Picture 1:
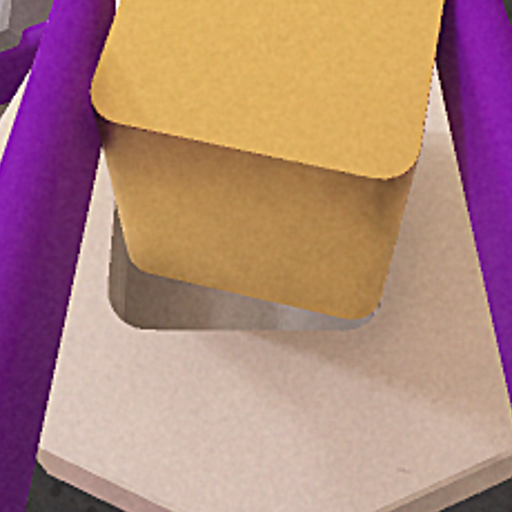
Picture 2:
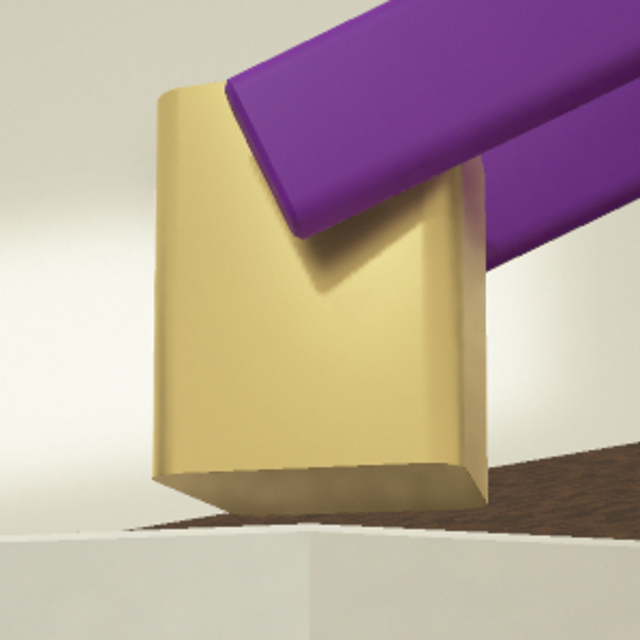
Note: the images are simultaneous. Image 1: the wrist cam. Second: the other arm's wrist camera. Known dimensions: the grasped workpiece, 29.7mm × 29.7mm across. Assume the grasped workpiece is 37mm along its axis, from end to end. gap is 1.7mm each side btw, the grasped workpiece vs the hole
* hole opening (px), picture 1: [246, 197]
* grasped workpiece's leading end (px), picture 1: [274, 176]
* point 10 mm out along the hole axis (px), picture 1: [244, 163]
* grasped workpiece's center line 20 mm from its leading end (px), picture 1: [277, 96]
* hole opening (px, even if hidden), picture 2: [325, 563]
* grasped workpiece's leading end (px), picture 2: [331, 493]
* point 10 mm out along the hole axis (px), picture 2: [326, 463]
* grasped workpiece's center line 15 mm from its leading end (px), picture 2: [332, 350]
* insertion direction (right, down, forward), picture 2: [-0.01, 1.00, -0.05]
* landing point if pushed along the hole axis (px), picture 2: [331, 566]
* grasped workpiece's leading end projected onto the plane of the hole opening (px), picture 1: [274, 200]
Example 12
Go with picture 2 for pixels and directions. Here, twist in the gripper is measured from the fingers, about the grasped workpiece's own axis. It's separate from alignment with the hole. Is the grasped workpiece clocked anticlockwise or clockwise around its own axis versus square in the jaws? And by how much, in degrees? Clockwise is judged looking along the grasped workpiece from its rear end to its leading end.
13° clockwise
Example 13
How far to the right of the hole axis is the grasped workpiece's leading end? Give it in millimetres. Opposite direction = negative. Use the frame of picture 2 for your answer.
+1
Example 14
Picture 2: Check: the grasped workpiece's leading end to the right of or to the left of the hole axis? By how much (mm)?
1 mm right
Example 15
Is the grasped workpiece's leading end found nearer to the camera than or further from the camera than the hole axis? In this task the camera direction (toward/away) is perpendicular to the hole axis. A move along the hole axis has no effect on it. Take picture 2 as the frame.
further
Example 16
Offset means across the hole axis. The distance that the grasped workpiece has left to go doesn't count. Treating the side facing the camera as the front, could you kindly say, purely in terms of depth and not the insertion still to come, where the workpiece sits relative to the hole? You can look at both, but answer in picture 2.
Behind it
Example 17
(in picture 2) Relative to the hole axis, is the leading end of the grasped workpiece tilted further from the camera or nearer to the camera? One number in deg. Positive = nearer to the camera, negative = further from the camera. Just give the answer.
+1
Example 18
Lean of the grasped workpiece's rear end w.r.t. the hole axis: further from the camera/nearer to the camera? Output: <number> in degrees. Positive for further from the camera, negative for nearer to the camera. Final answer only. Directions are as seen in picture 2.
+1
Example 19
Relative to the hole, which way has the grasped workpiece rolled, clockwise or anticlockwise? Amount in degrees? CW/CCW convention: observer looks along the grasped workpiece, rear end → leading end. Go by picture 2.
13° clockwise
